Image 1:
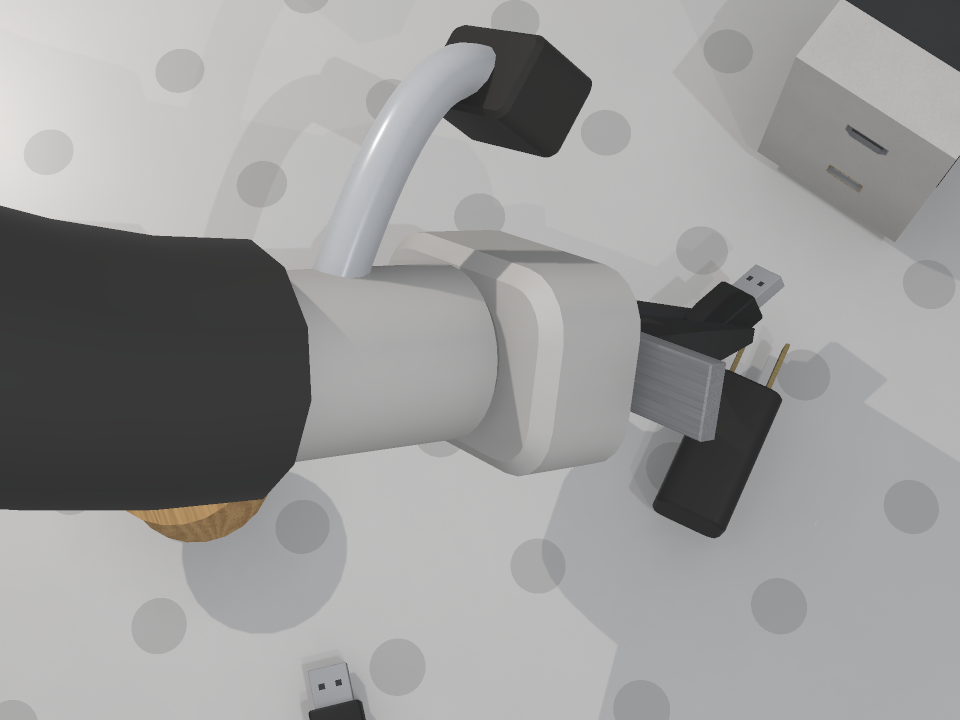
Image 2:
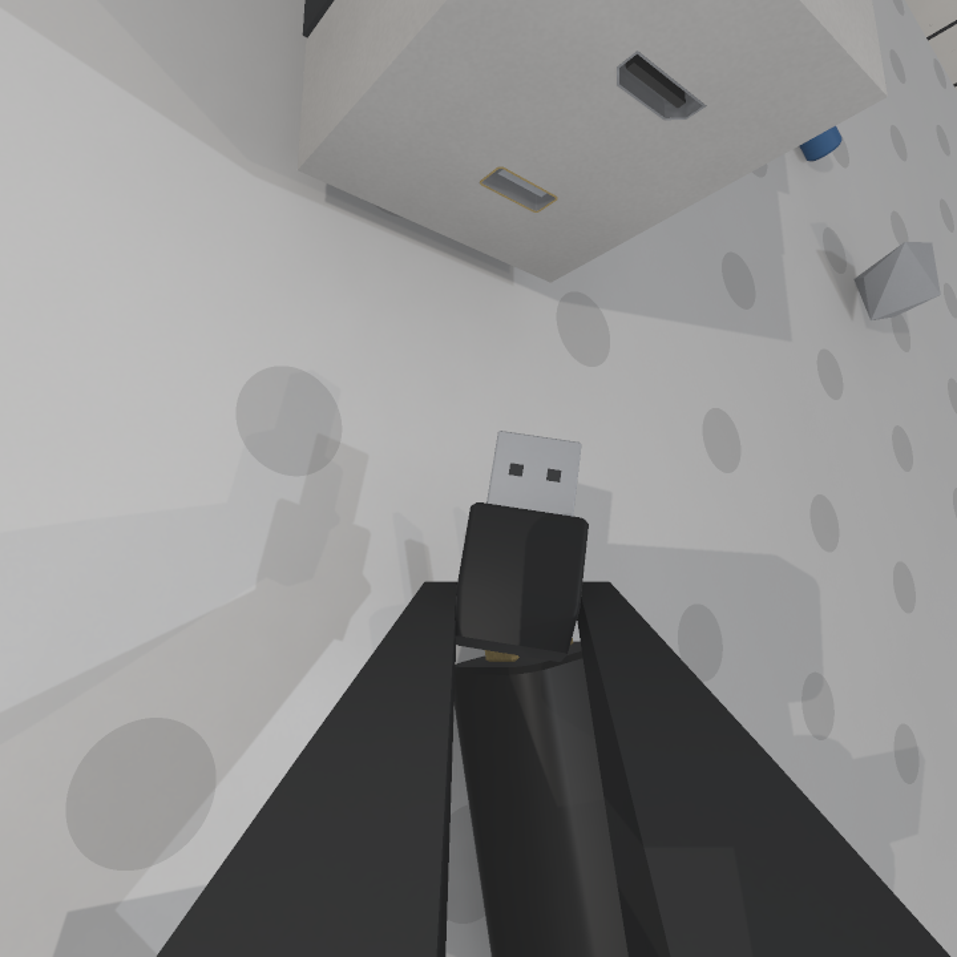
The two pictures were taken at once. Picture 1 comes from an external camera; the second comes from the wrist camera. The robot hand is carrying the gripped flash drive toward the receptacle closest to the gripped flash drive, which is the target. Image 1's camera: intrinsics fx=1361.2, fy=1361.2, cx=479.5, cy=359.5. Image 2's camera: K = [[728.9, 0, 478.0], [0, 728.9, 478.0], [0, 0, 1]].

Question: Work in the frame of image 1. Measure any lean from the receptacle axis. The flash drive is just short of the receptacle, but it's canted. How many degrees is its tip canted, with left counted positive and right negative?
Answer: -11°

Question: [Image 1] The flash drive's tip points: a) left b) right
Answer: b

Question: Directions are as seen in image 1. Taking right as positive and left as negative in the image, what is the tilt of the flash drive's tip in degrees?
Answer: 11°

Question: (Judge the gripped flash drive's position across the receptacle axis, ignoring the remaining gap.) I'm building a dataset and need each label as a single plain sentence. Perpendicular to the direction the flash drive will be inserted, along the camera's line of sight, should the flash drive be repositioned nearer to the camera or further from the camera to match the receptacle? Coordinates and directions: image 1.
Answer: It should be repositioned further from the camera.

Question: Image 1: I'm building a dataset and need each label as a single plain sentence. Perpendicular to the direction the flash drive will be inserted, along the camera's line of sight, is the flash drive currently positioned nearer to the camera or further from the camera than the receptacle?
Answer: It is positioned nearer to the camera.

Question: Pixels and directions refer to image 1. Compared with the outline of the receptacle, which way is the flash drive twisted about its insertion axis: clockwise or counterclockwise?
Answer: It's twisted counterclockwise.
